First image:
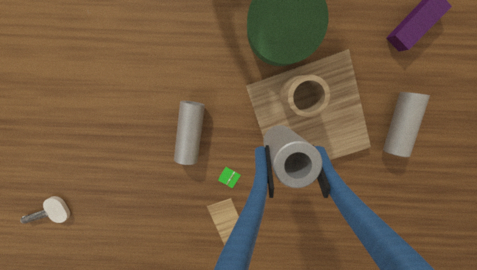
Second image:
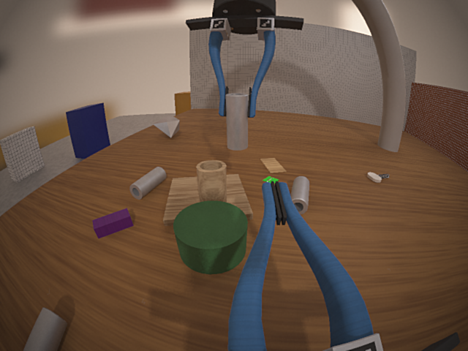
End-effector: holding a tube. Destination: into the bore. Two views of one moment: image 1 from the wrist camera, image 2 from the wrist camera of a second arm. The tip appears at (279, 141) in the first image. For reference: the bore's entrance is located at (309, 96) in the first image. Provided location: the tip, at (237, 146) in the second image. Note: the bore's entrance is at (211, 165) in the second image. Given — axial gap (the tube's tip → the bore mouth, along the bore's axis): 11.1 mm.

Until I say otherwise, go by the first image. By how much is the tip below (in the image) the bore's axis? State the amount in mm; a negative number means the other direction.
28.4

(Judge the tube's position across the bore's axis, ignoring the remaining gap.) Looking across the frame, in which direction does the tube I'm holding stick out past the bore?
To the left.

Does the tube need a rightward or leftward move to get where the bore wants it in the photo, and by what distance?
Rightward, 20.4 mm

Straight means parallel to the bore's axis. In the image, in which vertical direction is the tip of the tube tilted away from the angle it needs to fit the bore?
Down

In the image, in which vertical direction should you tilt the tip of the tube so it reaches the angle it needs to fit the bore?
Up
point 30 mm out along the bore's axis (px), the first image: (323, 100)
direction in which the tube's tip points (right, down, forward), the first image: [0.01, -0.19, 0.98]
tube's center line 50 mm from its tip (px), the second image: (236, 98)
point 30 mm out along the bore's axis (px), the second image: (209, 135)
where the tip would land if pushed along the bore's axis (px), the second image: (237, 156)
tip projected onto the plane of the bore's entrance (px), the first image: (277, 137)
